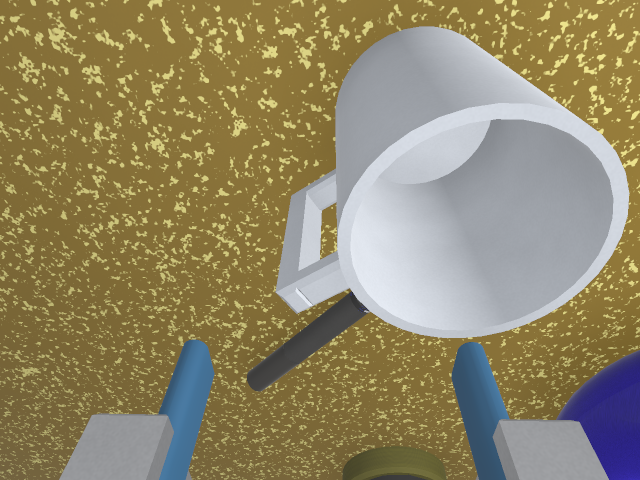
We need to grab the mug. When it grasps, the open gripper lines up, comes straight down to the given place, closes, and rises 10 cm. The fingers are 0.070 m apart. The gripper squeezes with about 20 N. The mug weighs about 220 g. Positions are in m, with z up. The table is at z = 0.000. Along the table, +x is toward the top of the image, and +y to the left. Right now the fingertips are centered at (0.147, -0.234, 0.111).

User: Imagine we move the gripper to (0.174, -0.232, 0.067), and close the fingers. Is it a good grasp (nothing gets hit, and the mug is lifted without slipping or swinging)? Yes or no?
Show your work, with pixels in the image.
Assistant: Open fingertips: (226, 202) and (434, 202)
Their height above the table: 0.067 m
Way in: clear.
The fingers overlap it by 0.033 m from their tips.
Width at the pads: 0.006 m
Once gripped, the pads press on it about 5° from head-on.
Weight: about 220 g
Center of mass: (418, 163), 0.029 m horizontally from the middle of where it's gripped
The pads can hold that.
Answer: Yes

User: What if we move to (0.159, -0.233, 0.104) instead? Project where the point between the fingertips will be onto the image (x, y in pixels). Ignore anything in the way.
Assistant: (332, 313)
